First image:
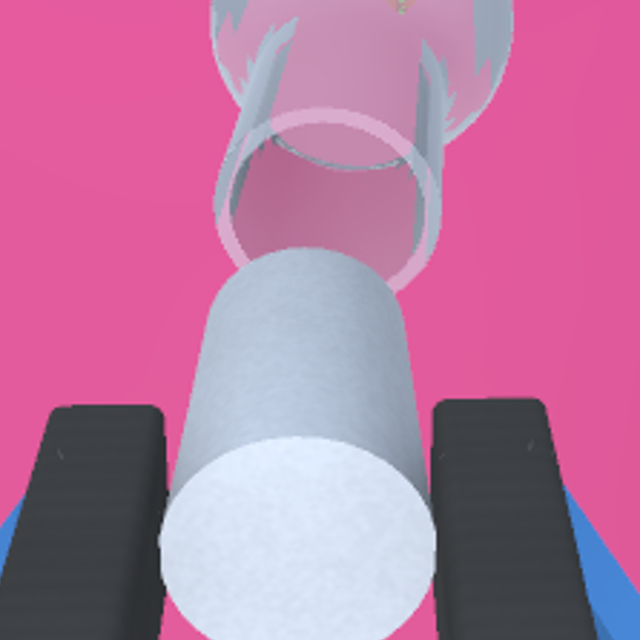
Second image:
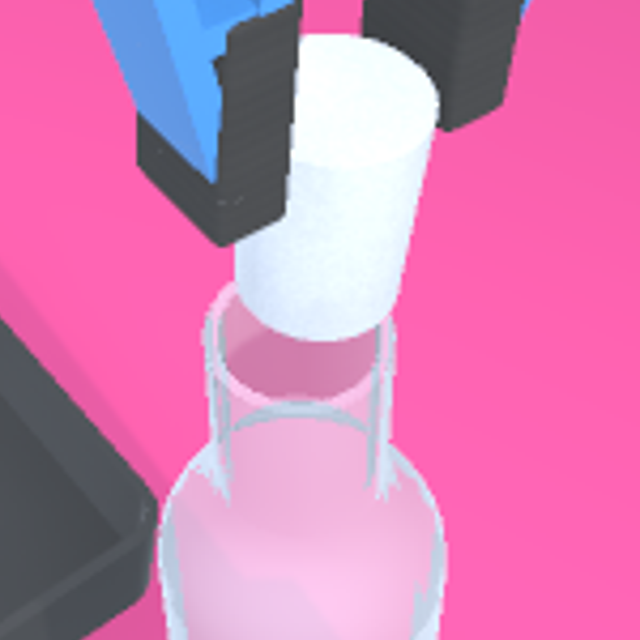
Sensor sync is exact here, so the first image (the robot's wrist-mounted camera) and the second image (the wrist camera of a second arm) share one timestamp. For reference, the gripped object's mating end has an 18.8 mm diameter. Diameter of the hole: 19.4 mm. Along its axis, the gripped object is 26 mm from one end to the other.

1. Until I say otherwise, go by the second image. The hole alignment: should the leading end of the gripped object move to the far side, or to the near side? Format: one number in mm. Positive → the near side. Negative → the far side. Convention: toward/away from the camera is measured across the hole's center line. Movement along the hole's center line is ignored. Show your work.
The second image: leading end at [316, 278], hole at [298, 334]
The first image: leading end at [305, 334], hole at [327, 211]
Let g be the gap along the axis, d the offset away from the second image's camera, and s the offset to the right in the second image
s ≈ 2.0 mm
In the second image it looks 6.1 mm out along the axis: 0.6 g + 0.8 d - 0.01 s = 6.1
In the first image it looks 10.9 mm out along the axis: 0.5 g - 0.76 d + 0.41 s = 10.9
Solving: g = 14.9 mm, d = -3.5 mm
Answer: -3.5

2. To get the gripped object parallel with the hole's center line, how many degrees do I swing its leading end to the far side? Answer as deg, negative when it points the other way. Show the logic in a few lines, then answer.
If it were straight, the gripped object would be seen about 39° from end-on
It's seen about 42° from end-on
Its tail end leans 42 - 39 = 3° to the far side, so its leading end points to the near side
Answer: 3

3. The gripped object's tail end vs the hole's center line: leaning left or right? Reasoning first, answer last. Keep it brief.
Leading end at [316, 278]
20 mm back along its center line: [330, 144]
If it were straight, that would be at [317, 152]
The difference has a component of 13.7 px right
At about 10.04 px/mm, that's 13.7 / 10.04 = 1.4 mm
Its tail end leans asin(1.4 / 20) = 4° that way, so its leading end points left
Answer: right
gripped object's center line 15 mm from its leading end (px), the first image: [301, 447]
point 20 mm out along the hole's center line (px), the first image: [305, 331]
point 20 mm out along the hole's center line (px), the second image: [297, 222]
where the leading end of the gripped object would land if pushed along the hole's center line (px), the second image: [316, 358]
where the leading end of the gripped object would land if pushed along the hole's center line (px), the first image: [321, 247]

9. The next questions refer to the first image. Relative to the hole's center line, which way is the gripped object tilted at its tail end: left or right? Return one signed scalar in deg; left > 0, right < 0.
-5
